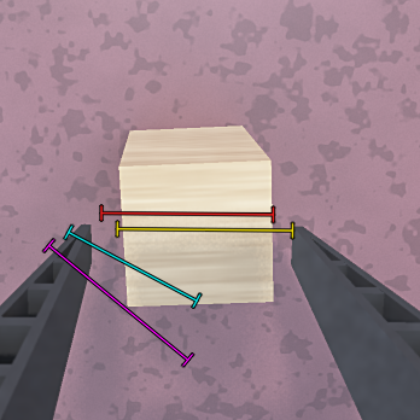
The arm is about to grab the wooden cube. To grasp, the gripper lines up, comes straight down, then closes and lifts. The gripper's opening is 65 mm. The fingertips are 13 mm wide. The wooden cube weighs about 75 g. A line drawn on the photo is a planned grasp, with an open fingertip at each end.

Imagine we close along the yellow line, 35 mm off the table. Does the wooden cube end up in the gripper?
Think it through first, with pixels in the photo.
Open fingertips: [117, 228] and [292, 230]
Way in: clear.
The fingers overlap it by 15 mm from their tips.
Width at the pads: 50 mm
Once gripped, the pads press on it head-on.
Weight: about 75 g
Center of mass: [192, 204], 5 mm horizontally from the middle of where it's gripped
The pads can hold that.
Answer: Yes.
